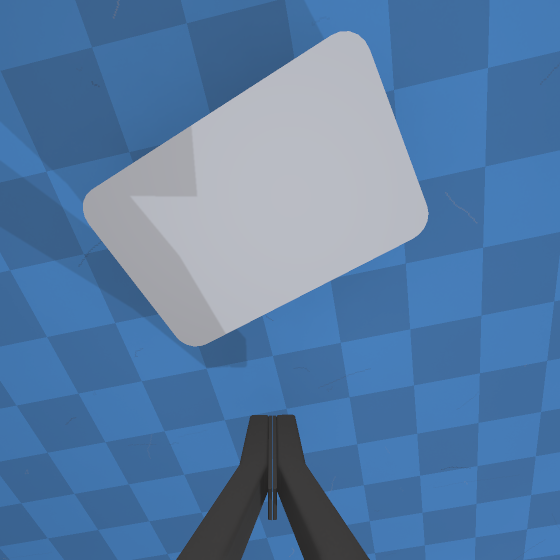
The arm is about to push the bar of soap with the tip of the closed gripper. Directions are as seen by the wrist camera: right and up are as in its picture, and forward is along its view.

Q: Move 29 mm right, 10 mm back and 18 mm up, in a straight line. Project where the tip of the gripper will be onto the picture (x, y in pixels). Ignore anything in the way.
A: (353, 392)

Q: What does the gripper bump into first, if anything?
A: Nothing

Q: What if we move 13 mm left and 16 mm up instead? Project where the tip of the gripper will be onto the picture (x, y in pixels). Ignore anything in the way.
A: (238, 387)

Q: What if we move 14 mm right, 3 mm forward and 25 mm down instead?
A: (308, 487)
